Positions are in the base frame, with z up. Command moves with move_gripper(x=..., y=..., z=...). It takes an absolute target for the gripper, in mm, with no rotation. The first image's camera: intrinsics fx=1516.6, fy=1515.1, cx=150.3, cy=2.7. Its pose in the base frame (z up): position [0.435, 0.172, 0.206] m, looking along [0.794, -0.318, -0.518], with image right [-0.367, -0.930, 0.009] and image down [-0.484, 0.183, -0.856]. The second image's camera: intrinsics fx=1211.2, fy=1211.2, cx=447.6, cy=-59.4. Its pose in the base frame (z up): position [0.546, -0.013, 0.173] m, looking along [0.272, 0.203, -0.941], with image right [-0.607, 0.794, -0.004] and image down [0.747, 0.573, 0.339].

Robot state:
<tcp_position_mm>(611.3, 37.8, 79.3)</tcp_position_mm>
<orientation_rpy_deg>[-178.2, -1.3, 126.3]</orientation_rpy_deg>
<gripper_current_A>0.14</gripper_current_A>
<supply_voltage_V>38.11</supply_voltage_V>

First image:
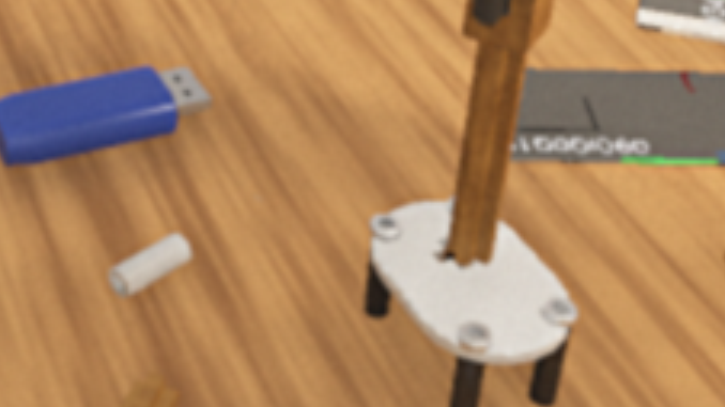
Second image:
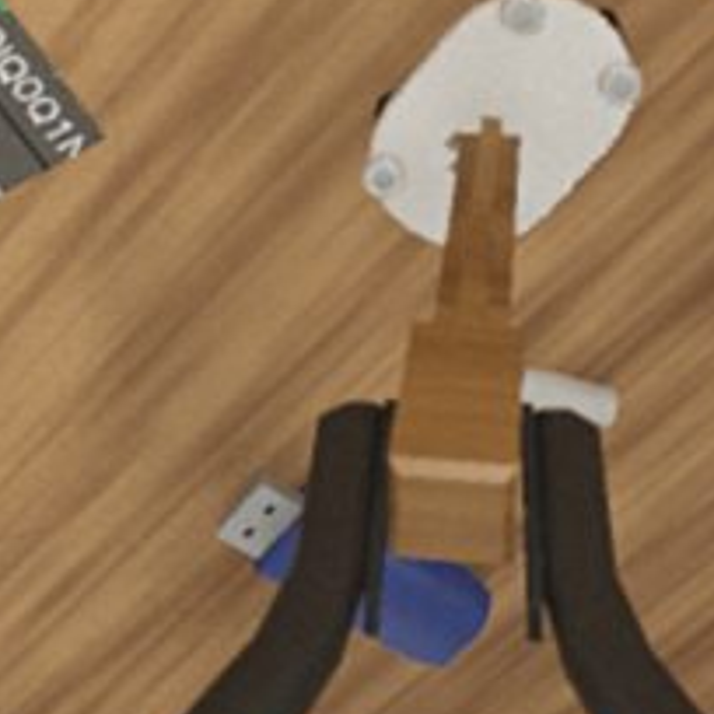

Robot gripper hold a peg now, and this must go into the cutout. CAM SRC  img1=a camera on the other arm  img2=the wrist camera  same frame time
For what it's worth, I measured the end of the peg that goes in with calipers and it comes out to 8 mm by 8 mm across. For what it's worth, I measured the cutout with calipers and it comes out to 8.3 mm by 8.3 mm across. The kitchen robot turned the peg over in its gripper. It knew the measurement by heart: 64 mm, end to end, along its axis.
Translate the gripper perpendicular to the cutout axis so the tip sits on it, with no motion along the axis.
move_gripper(x=615.3, y=38.0, z=79.3)
